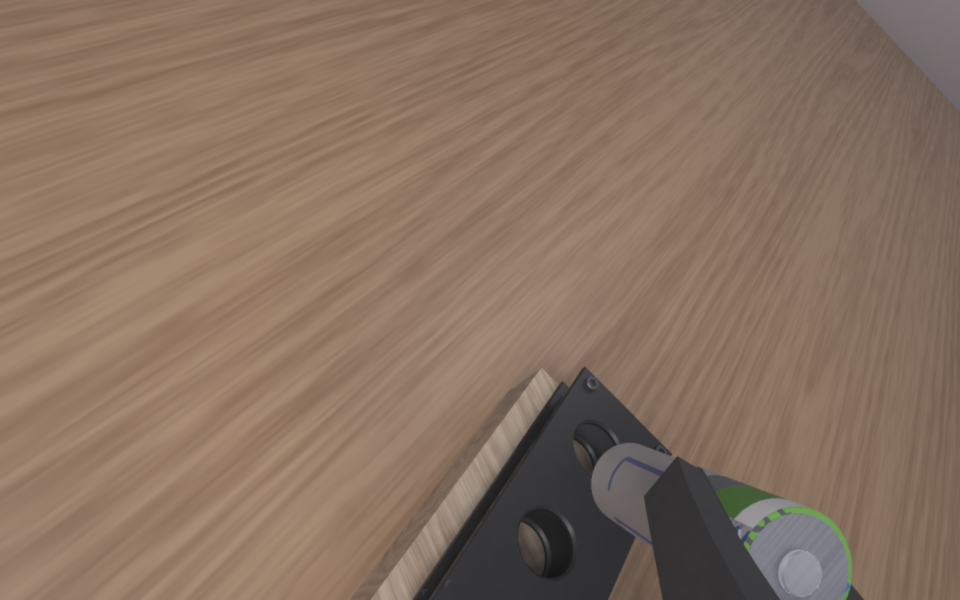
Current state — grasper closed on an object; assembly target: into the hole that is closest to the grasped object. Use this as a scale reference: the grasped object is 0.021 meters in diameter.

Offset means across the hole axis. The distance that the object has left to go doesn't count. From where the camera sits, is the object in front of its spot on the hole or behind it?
in front
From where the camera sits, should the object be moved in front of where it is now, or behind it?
behind
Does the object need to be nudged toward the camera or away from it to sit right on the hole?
Away from it
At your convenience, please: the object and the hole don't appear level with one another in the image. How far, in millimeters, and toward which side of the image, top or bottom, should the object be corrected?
Toward the bottom, 7 mm
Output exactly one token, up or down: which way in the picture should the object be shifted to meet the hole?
down
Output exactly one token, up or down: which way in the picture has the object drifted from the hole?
up
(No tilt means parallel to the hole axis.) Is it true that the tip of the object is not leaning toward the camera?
Yes
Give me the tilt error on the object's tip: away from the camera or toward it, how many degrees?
Away from the camera, 29°
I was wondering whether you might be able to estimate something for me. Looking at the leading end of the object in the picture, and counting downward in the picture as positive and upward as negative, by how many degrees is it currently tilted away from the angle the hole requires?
-20°
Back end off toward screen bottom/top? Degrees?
Toward screen bottom, 20°
